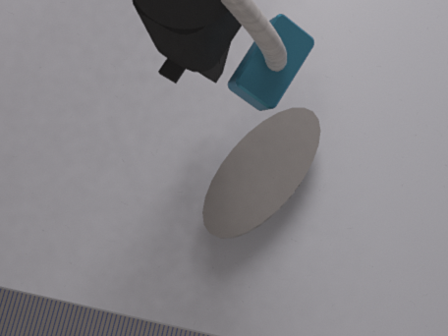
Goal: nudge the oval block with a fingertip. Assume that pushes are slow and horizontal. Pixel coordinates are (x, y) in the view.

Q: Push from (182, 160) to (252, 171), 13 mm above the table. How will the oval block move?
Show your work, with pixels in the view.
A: In the view, it goes mostly right.
The center of mass is at (262, 173).
The push's line passes through the center of mass.
Pushing right, through the center of mass, slides it with almost no turn.
Answer: It slides along with almost no turn.
